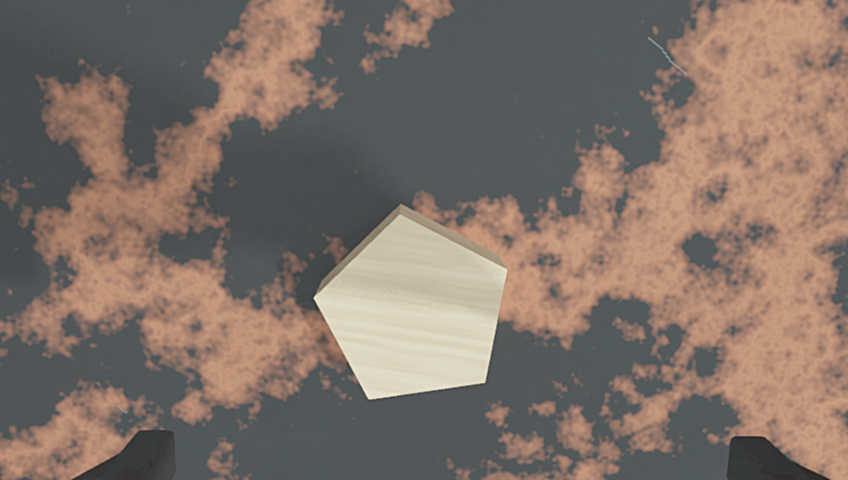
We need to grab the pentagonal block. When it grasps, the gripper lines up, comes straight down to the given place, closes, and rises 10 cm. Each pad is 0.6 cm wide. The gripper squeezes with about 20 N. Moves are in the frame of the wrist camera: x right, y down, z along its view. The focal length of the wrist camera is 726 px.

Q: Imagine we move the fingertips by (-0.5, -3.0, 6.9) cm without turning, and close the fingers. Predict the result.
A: It's held firmly, and lifts cleanly.

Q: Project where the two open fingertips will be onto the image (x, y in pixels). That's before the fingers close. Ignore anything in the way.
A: (242, 273) and (608, 278)

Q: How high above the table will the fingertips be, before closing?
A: 0.4 cm
